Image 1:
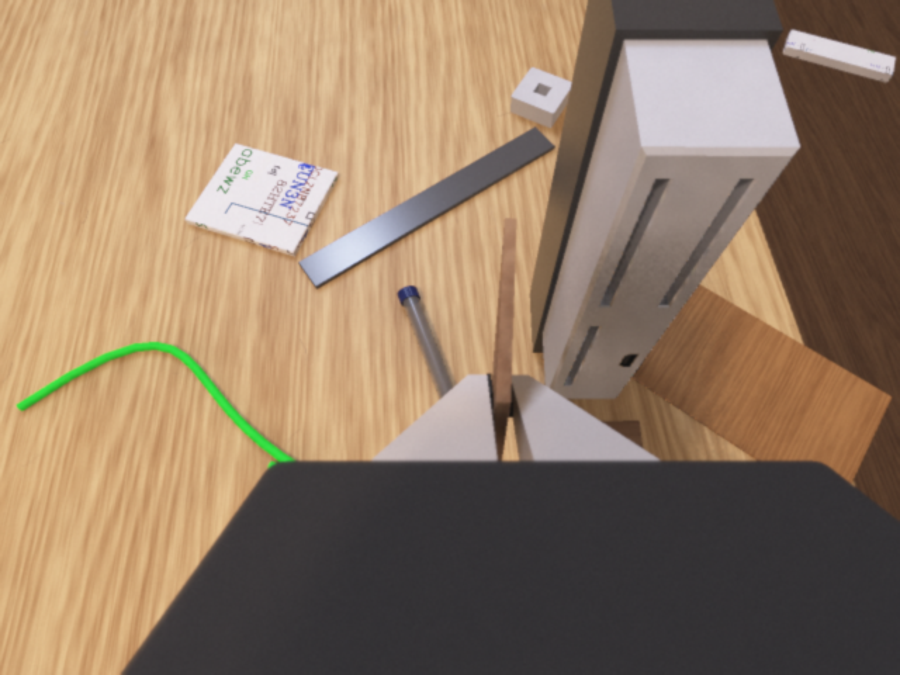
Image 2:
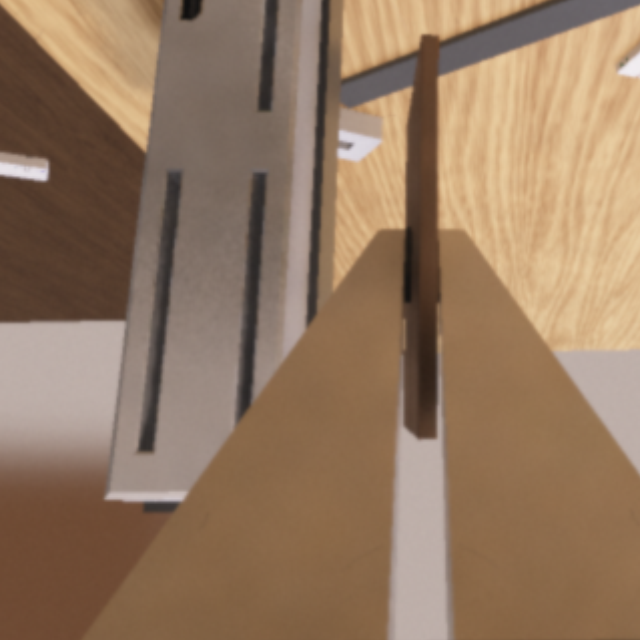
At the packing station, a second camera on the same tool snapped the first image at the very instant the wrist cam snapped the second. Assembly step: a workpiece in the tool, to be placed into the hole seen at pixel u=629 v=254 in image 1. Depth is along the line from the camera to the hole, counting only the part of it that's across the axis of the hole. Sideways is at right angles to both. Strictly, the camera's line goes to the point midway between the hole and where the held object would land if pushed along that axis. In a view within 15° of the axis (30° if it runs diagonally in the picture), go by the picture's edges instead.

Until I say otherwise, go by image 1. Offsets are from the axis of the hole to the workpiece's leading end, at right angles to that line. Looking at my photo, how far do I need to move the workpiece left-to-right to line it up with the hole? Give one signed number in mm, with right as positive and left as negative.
+38.2 mm
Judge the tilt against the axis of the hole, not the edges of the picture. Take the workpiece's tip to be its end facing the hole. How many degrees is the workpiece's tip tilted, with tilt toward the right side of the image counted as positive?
2°
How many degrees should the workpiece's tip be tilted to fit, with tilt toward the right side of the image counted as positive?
-2°
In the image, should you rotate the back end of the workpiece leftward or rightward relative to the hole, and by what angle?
Rightward, 2°
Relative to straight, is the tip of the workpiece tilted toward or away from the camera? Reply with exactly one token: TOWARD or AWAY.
AWAY
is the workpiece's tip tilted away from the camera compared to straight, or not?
yes
